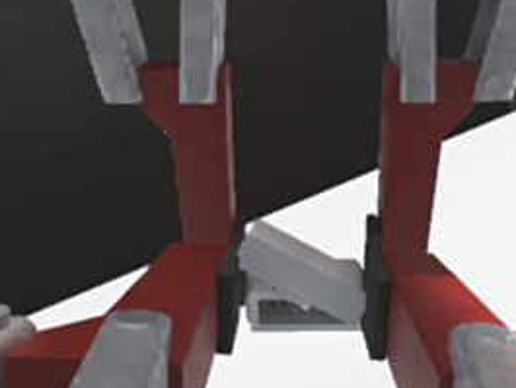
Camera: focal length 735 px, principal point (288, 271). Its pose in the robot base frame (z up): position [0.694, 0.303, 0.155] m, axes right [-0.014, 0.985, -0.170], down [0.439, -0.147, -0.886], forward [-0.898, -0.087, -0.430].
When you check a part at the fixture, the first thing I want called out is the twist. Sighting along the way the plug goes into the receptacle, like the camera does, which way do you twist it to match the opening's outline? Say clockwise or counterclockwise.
counterclockwise

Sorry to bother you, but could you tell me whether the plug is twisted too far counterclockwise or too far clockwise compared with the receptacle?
Clockwise

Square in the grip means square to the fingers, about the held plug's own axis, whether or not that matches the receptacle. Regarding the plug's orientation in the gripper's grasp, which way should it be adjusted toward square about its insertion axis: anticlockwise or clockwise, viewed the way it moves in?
Anticlockwise

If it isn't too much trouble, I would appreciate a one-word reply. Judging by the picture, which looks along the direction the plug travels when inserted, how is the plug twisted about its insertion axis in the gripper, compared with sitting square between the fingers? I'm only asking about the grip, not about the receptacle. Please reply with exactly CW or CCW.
CW

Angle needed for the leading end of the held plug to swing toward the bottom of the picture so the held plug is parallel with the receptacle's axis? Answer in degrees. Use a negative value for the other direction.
0

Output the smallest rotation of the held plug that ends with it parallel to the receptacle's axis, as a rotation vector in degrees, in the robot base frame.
[0, 0, 0]

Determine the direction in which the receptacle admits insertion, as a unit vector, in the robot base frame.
[-0.98, -0.04, -0.19]

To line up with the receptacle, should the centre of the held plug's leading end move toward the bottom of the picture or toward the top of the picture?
Down

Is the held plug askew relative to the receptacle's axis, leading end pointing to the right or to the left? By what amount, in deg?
0°
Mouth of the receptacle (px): (306, 311)
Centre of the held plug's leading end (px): (300, 255)
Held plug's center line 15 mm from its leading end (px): (301, 277)
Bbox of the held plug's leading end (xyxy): [243, 216, 357, 292]
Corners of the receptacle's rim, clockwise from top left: (257, 299), (356, 298), (356, 324), (257, 324)
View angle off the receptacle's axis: 18°
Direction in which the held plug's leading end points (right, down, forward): [0.00, -0.25, 0.97]
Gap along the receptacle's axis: 22.1 mm
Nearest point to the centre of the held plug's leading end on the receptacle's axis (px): (309, 348)
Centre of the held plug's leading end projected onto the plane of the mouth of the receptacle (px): (299, 230)
